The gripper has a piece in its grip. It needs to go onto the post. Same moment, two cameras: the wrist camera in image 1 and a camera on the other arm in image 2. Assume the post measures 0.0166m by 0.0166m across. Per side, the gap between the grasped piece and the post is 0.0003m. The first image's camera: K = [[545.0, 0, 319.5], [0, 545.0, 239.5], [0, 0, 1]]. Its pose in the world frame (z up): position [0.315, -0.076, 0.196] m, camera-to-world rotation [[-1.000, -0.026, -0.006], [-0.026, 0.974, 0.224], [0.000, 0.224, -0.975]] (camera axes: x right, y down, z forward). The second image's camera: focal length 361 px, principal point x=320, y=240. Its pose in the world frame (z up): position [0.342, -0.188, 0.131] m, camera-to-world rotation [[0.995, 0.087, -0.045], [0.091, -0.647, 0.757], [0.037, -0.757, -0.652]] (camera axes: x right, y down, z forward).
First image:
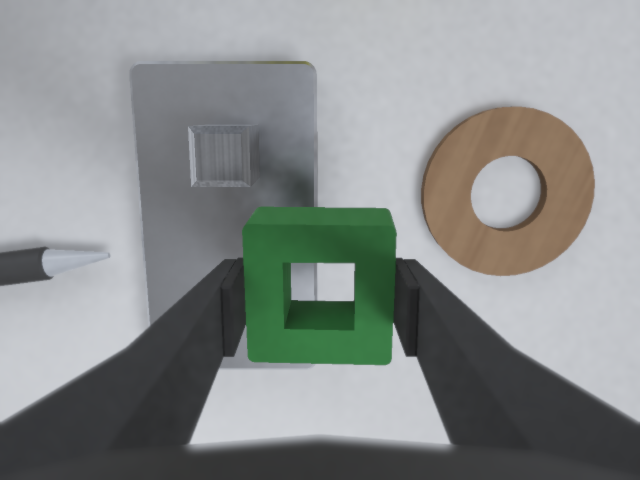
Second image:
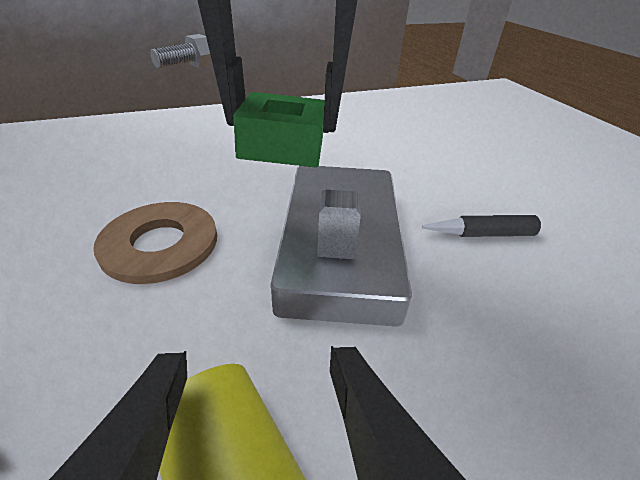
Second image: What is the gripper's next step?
Tilt the piece's tail end 3.1° left and 3.4° to the near side, pivoting on its leading end. Move the piece 25.9 mm right and 32.3 mm to the near side. Then guide it straight on.
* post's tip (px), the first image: x=218, y=157
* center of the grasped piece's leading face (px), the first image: x=322, y=271
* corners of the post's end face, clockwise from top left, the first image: x=194, y=133, x=240, y=133, x=242, y=180, x=196, y=180
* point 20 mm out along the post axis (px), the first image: x=202, y=164
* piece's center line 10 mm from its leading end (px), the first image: x=320, y=284
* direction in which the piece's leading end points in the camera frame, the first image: [0.05, -0.29, 0.96]
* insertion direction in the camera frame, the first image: [0.00, -0.22, 0.97]
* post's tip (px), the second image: x=340, y=198
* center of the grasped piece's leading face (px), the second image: x=282, y=146
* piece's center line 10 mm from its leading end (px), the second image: x=283, y=125
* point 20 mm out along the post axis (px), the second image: x=344, y=154
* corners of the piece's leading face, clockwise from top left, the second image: x=252, y=129, x=323, y=136, x=318, y=168, x=234, y=158
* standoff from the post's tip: 6.3 mm
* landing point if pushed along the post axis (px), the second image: x=283, y=159
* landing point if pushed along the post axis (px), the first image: x=322, y=265
